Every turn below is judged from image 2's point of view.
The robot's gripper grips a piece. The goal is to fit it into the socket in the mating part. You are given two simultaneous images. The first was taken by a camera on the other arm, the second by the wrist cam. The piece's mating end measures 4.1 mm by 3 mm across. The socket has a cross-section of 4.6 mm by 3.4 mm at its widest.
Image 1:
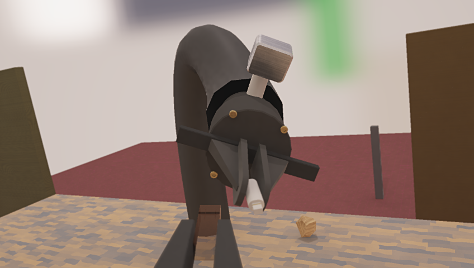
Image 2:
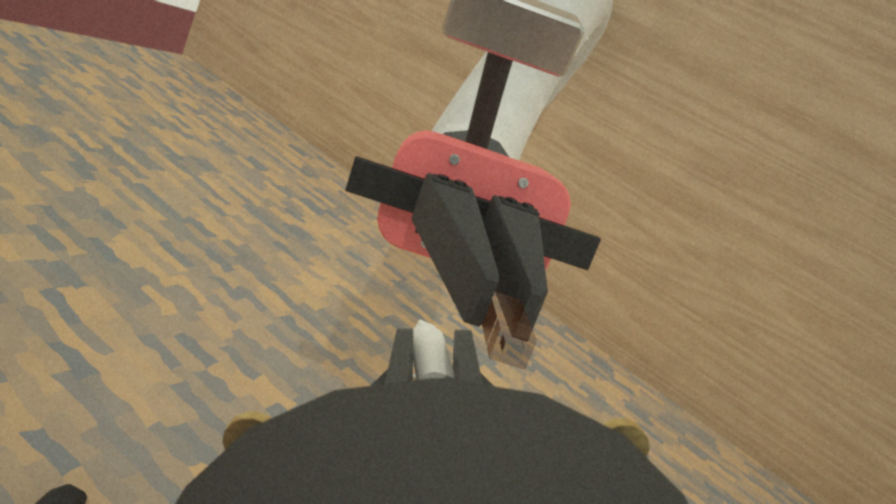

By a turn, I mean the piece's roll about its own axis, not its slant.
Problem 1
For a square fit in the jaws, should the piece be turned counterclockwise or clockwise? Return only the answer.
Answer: Counterclockwise
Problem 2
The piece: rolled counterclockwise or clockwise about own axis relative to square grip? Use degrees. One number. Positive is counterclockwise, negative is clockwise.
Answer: -25
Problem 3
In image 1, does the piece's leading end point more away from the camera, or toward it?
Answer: Toward
